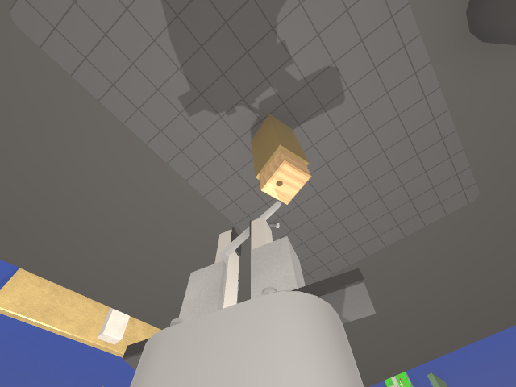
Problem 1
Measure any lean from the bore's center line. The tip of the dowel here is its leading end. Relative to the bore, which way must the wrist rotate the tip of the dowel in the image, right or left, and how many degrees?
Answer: Left, 28 degrees
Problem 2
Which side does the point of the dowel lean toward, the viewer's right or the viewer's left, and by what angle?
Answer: The viewer's right, 28°
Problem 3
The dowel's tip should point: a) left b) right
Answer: a
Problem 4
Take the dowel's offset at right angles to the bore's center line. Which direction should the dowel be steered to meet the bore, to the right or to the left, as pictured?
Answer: It should be steered to the right.
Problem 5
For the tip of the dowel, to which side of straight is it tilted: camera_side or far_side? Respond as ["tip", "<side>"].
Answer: ["tip", "far_side"]
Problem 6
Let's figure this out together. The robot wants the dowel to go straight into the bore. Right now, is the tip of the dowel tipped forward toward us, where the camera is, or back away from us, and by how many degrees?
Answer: Back away from us, 17 degrees.
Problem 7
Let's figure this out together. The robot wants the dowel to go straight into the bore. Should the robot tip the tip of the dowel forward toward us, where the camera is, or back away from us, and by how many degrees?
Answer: Forward toward us, 17 degrees.
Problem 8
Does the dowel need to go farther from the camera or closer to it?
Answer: Closer to the camera, by 3 mm.
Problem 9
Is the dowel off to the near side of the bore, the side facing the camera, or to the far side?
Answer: far
